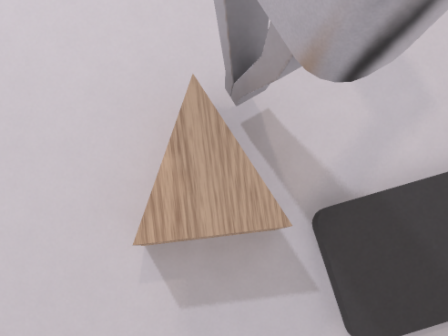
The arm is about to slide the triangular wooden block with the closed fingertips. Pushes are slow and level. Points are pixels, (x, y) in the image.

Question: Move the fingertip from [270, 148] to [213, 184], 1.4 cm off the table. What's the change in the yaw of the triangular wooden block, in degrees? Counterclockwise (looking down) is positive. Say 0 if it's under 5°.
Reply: 0
